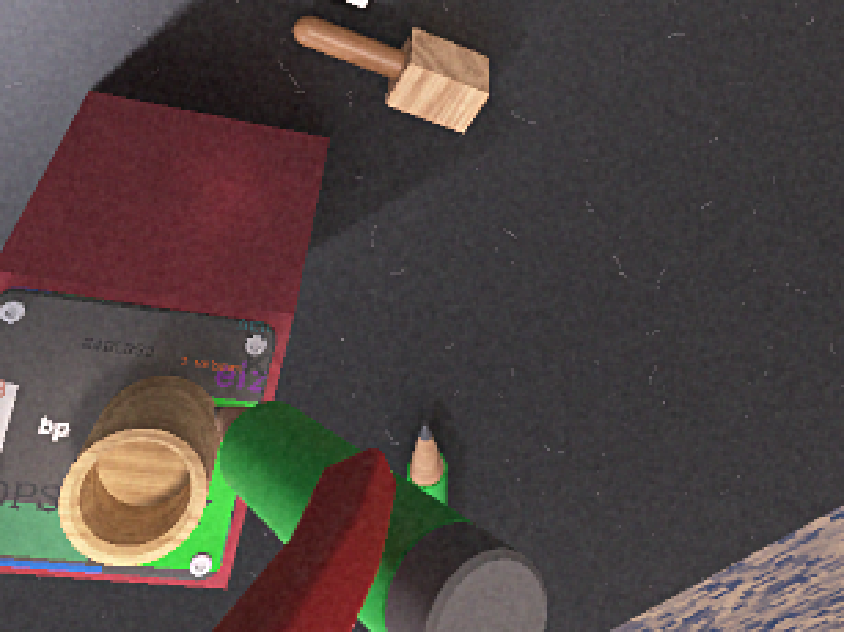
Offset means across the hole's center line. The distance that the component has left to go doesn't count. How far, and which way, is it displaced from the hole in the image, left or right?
11.8 mm right

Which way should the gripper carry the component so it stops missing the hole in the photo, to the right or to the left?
It should carry it to the left.

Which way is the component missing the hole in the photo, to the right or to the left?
It's missing it to the right.

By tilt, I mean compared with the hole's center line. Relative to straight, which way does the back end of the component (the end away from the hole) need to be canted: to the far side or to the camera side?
Far side

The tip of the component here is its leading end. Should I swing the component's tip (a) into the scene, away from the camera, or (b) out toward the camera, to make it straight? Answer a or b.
b

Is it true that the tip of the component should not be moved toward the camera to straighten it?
No

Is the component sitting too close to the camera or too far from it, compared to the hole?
Too close

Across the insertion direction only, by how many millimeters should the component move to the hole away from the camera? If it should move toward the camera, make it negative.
+23.8 mm

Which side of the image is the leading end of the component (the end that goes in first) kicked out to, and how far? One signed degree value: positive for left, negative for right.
17.1°

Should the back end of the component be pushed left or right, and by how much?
Left, 17.1°

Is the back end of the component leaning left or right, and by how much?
Right, 17.1°
